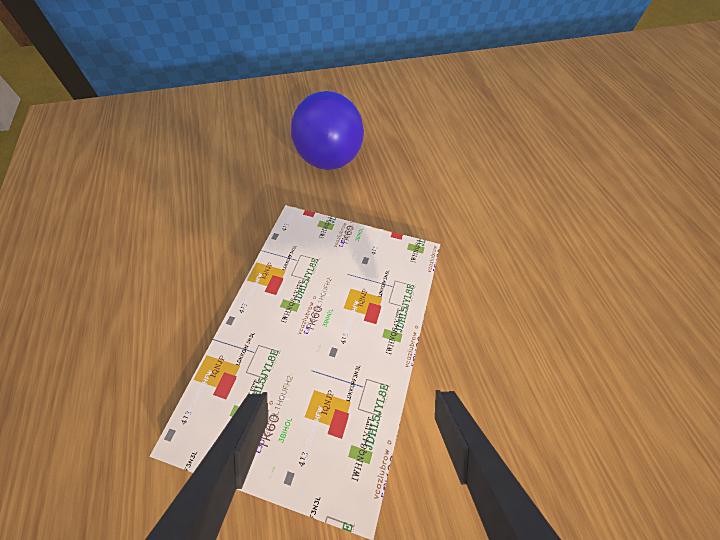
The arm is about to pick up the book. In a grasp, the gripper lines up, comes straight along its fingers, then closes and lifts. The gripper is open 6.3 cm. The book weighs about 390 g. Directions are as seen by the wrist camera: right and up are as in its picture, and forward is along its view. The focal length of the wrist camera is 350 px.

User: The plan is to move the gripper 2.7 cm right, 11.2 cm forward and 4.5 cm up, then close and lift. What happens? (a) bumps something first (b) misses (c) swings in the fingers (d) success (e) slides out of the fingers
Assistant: b
